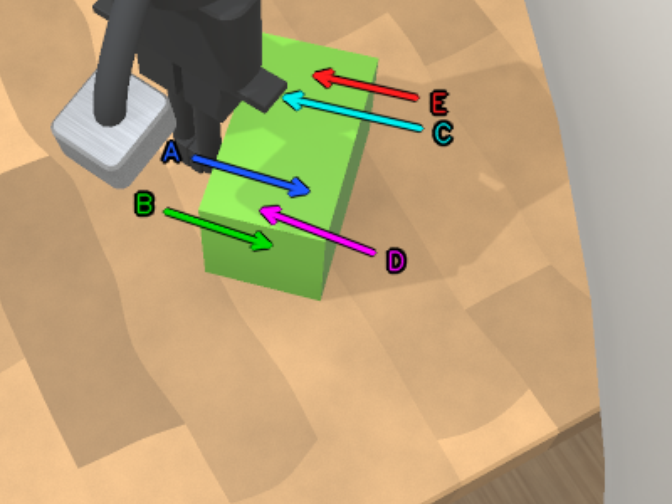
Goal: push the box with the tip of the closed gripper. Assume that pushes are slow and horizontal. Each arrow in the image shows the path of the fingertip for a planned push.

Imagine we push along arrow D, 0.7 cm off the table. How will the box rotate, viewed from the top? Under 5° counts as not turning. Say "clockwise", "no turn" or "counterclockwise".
clockwise
